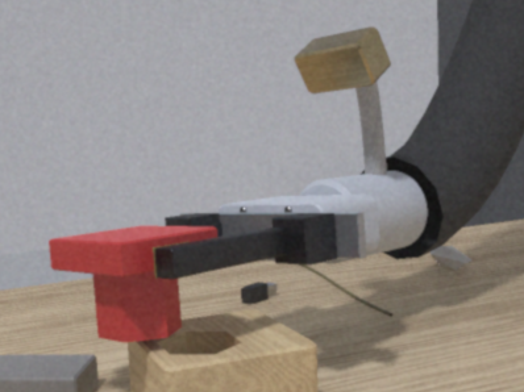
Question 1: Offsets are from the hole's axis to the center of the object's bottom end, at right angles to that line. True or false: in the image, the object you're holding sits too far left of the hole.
True
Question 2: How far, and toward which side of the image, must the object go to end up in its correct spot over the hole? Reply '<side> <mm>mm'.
right 27.6mm
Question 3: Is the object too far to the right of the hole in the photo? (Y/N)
N
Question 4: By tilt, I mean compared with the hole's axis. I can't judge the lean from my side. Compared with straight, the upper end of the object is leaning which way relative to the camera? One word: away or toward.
away
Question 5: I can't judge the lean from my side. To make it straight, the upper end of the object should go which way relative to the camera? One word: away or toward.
toward
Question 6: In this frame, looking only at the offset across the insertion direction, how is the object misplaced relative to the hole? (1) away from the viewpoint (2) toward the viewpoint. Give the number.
1
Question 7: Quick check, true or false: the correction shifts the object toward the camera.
True
